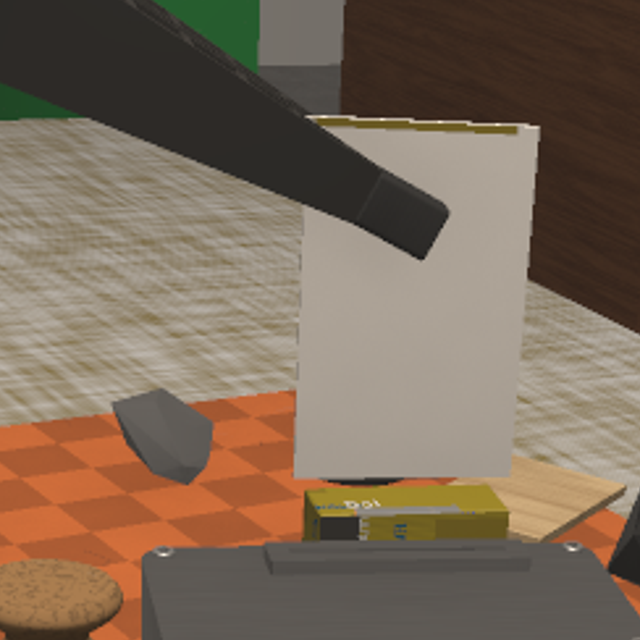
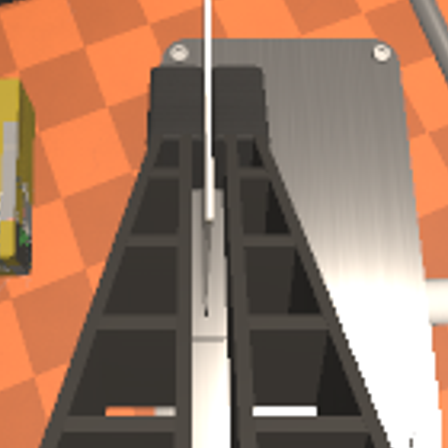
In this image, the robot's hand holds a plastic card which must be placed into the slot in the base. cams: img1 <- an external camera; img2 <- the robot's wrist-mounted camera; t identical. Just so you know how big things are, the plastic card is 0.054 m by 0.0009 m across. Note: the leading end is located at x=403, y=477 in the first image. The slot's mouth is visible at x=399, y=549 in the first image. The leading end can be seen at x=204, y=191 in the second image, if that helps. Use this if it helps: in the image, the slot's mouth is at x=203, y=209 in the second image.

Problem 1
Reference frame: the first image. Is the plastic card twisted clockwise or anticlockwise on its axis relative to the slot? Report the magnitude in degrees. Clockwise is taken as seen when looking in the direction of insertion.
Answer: 0°
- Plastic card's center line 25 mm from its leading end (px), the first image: x=409, y=379
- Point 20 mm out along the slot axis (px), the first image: x=404, y=474
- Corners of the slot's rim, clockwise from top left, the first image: x=290, y=549, x=502, y=547, x=504, y=549, x=291, y=552
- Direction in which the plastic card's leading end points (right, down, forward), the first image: [-0.10, 0.89, 0.45]
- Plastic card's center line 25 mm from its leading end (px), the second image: x=204, y=162
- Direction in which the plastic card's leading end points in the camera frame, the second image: [0.00, 0.43, 0.90]
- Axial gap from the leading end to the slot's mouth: 19.0 mm
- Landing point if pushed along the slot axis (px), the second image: x=203, y=210
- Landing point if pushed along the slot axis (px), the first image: x=398, y=549
